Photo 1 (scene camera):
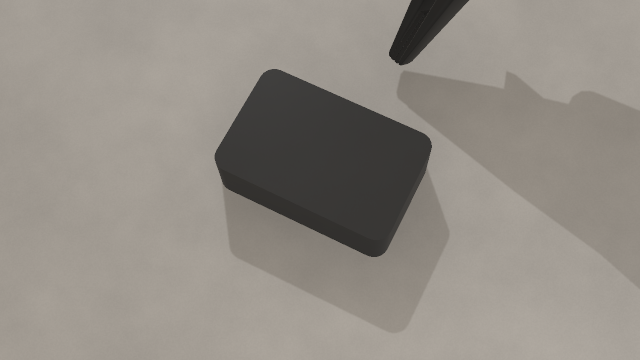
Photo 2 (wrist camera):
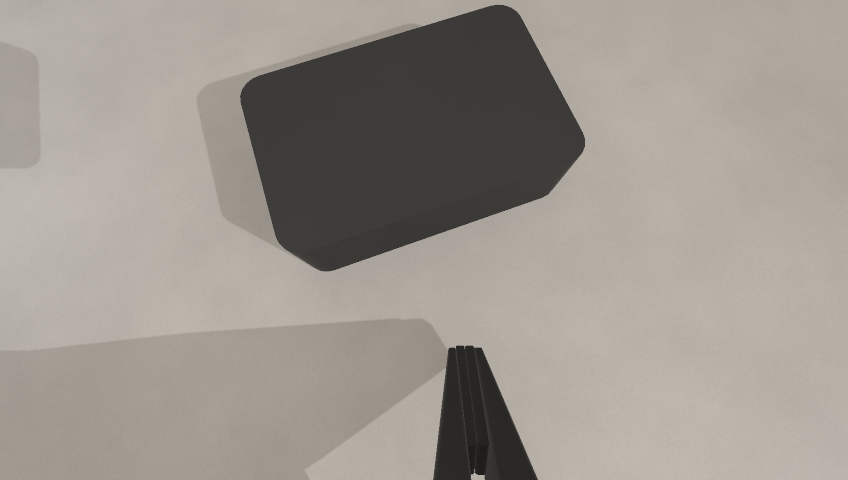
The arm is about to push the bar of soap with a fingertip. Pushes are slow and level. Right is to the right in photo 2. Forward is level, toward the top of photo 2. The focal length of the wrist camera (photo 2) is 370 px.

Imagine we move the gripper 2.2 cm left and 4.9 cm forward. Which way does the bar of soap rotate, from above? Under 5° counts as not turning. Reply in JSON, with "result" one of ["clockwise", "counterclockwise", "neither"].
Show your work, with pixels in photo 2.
The push goes from (463, 359) to (391, 199).
In photo 2, it goes mostly up.
The center of mass is at (410, 140). Projected to the push's height, it's at (411, 146).
The push's line passes left of the center of mass.
Pushing up, left of the center of mass, turns it clockwise.
Answer: {"result": "clockwise"}
